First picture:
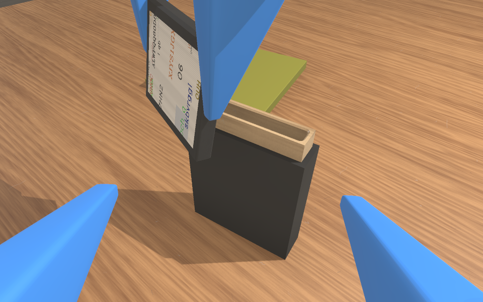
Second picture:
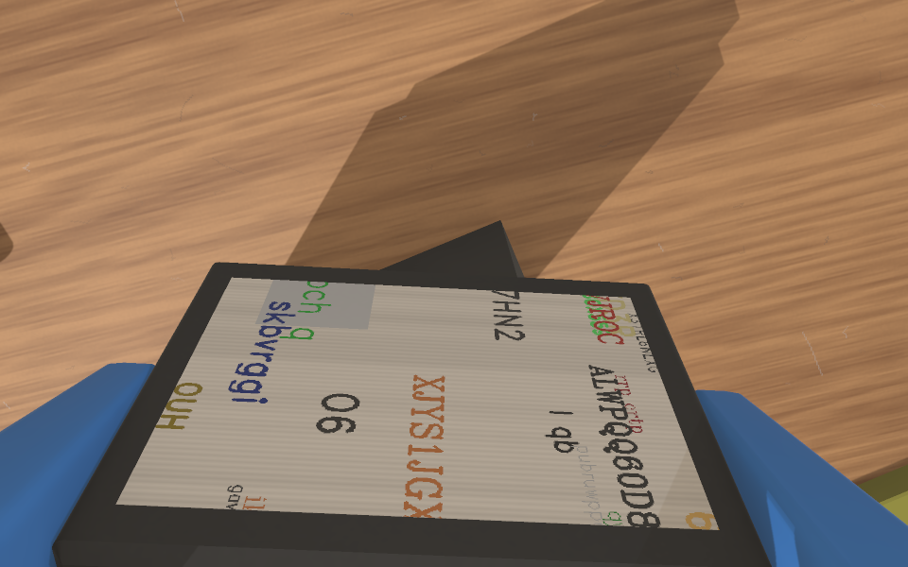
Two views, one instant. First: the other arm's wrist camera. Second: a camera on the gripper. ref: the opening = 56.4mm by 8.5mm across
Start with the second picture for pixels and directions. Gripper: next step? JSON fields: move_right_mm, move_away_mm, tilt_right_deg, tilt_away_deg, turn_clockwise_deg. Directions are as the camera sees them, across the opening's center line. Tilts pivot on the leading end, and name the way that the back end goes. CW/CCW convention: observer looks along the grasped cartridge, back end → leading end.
{"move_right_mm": -6.9, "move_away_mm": 34.8, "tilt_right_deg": -1, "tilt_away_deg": -11, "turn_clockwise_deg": -26}
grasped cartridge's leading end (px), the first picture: (174, 125)
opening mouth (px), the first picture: (250, 115)
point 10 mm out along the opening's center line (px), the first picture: (251, 97)
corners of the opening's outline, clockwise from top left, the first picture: (197, 101), (207, 93), (309, 130), (302, 140)
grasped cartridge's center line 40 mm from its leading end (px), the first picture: (181, 36)
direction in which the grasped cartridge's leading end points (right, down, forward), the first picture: [-0.18, 0.79, 0.58]
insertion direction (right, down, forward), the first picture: [-0.02, 0.75, 0.66]
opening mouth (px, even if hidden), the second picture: (351, 513)
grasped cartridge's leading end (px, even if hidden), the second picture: (432, 292)
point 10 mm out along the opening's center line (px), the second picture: (343, 559)
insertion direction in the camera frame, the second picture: [-0.02, -0.32, 0.95]
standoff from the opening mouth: 0.7 mm
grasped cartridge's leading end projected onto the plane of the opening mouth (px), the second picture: (432, 290)
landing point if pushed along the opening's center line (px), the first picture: (175, 126)

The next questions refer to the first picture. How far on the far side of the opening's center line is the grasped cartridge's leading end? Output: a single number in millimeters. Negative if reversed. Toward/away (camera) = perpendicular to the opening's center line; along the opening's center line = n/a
-7.1

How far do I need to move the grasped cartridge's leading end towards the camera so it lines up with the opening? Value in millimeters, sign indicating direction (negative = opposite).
-7.1

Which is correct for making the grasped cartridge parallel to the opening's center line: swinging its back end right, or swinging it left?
left

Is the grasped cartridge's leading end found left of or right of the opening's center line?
left
